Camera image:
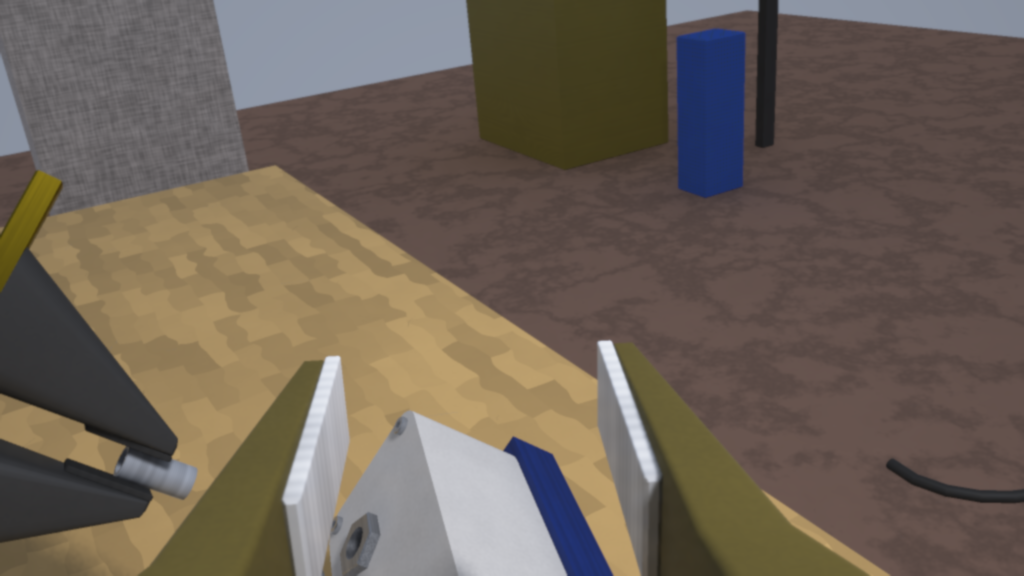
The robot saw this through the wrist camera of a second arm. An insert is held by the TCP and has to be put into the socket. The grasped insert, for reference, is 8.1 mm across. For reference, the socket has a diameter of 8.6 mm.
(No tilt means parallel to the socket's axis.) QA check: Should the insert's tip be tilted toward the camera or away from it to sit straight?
The tip should be tilted 4° toward the camera.
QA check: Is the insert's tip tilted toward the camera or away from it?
The tip is tilted 4° away from the camera.
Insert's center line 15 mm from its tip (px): (128, 462)
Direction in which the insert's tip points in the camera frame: [0.78, 0.42, 0.46]
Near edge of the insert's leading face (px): (193, 485)
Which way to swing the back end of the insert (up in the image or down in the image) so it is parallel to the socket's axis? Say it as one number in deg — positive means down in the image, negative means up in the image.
-1
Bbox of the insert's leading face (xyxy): [180, 467, 197, 500]
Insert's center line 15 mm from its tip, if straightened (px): (128, 461)
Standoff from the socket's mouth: 44.9 mm
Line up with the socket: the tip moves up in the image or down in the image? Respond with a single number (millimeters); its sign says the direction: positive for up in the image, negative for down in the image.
0.2
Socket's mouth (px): (354, 543)
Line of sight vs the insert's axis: 75°
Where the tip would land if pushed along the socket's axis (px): (353, 543)
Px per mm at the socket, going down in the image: 4.1
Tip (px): (189, 483)
